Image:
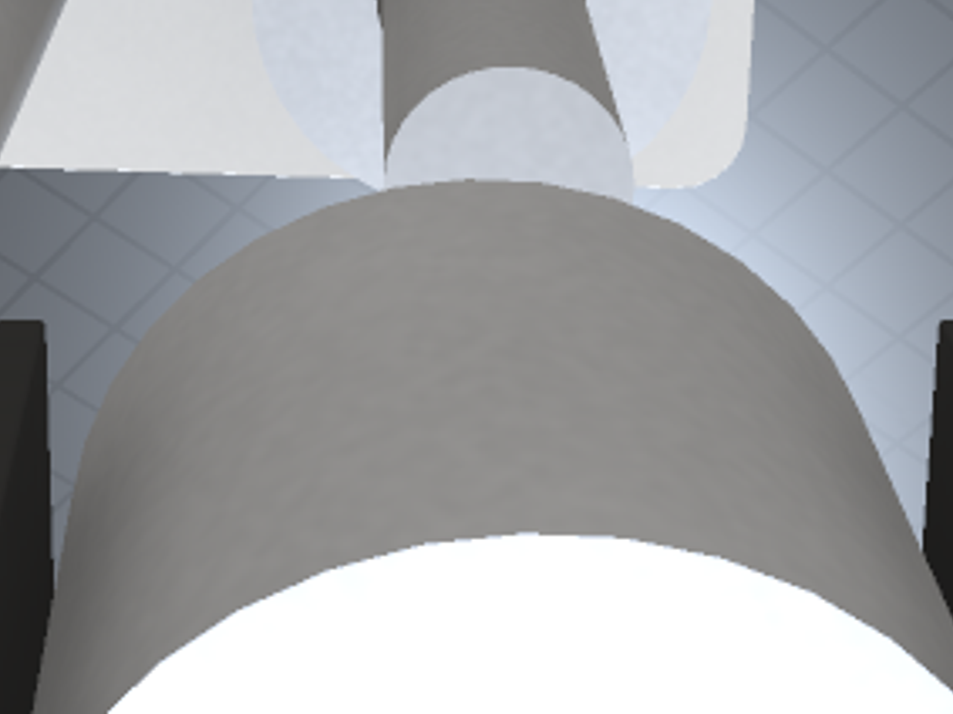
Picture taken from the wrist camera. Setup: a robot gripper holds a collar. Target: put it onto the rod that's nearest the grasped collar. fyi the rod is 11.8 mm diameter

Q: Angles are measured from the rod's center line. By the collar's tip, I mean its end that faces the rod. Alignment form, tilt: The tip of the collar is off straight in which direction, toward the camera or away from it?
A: The tip is off straight by 3° toward the camera.

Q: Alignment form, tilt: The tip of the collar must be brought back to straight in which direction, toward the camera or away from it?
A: The tip must be brought back 3° away from the camera.

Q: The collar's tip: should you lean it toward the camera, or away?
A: away

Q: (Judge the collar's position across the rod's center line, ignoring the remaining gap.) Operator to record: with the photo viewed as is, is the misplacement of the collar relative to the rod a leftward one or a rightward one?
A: Leftward
